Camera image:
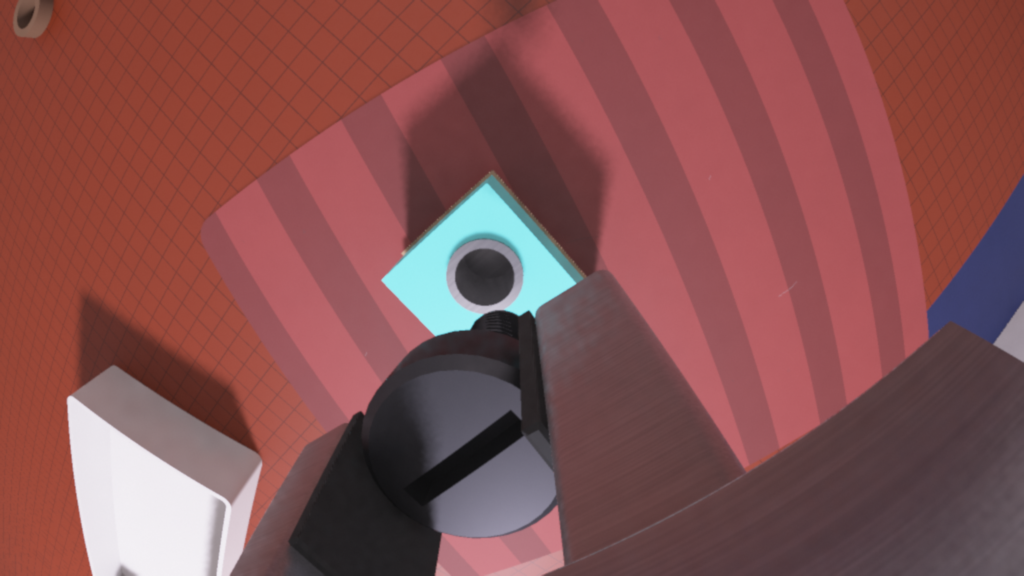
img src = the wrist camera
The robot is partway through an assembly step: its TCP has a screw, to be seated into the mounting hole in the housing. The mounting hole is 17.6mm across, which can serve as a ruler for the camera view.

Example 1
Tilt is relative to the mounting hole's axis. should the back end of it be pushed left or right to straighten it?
right
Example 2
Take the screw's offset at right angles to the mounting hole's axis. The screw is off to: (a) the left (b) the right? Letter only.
b
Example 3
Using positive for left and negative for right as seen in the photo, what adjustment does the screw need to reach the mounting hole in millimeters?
+6 mm
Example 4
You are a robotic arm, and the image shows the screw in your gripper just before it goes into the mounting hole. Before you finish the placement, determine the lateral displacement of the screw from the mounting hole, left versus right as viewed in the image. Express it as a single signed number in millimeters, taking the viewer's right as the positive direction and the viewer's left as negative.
+6 mm
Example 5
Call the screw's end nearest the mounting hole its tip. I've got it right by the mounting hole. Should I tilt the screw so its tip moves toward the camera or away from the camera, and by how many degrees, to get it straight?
Tip toward the camera, 5°
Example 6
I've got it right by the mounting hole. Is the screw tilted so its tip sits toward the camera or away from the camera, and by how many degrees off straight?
Tip away from the camera, 5°
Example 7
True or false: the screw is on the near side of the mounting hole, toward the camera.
False
